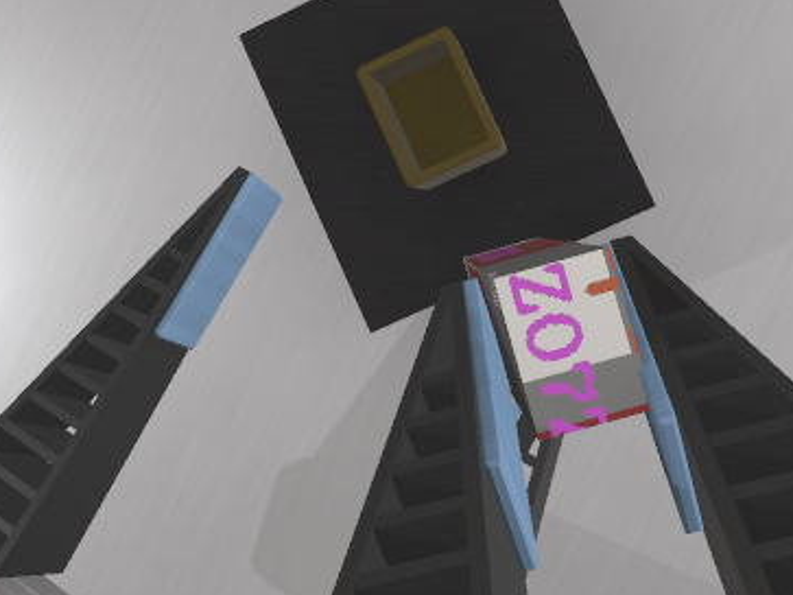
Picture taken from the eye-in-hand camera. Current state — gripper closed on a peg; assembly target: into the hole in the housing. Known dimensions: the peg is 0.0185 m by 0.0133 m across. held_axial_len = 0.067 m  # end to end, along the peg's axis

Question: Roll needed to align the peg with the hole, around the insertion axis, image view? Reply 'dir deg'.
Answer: ccw 9
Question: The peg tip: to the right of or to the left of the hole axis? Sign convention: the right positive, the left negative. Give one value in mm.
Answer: 16.4
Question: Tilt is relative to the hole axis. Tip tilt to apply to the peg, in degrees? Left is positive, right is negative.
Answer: -7°
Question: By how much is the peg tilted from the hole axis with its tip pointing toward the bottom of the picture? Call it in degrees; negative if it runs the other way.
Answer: 0
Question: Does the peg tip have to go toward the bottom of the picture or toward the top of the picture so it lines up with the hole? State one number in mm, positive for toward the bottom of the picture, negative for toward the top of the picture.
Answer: -34.8
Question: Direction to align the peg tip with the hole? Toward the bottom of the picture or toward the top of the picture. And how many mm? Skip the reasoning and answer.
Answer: up, 34.8 mm
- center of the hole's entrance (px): [428, 106]
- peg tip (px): [514, 299]
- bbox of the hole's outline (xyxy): [367, 37, 490, 175]
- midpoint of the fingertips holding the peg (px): [549, 309]
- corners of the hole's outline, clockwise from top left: [367, 73], [443, 37], [490, 139], [413, 175]
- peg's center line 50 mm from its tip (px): [553, 328]
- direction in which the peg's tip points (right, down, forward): [0.02, 0.03, 1.00]
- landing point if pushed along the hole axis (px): [516, 294]
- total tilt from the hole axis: 7 degrees
